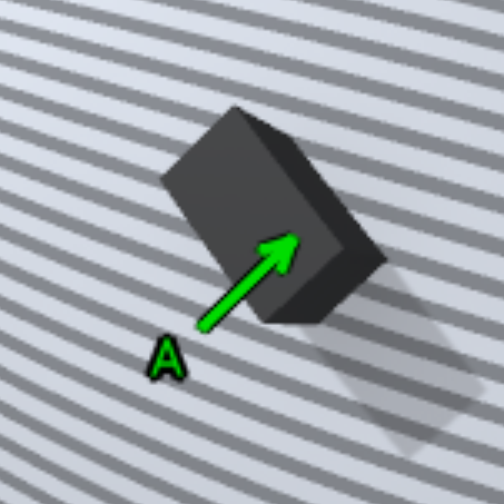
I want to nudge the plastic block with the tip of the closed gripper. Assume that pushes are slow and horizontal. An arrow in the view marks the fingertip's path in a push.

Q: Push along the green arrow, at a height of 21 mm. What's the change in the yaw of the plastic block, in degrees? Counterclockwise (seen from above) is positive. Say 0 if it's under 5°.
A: 43
